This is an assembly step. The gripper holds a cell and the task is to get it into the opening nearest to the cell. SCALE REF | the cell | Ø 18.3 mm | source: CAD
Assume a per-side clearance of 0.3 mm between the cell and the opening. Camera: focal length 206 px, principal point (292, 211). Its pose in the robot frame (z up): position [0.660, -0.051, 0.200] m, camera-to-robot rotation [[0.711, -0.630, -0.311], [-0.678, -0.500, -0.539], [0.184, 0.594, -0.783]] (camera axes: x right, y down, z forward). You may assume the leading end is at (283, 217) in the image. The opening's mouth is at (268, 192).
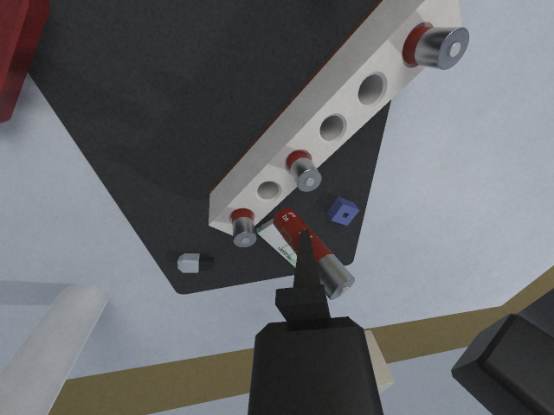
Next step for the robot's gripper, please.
Swing the cell's back end 16.2 degrees to the left and 5.5 degrees toward the viewer, pivoting on its leading end. Shift the cell 5.0 mm to the left and 1.7 mm toward the viewer. Then guide it straight in.
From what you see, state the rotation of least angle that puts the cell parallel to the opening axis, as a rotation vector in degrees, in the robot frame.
[-13, -11, -1]
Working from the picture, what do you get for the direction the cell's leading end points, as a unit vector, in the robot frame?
[-0.19, 0.33, -0.92]
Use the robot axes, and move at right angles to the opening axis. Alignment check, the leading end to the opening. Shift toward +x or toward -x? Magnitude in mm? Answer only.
-x, 3.3 mm
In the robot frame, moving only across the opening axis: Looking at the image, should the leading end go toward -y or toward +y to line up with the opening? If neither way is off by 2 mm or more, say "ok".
+y
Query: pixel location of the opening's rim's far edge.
(271, 200)
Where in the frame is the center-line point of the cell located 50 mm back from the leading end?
(325, 268)
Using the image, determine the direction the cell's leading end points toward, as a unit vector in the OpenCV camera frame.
[-0.53, -0.60, 0.60]
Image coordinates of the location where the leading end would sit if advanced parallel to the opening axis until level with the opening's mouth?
(274, 191)
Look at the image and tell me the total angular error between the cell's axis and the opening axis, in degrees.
17.1 degrees
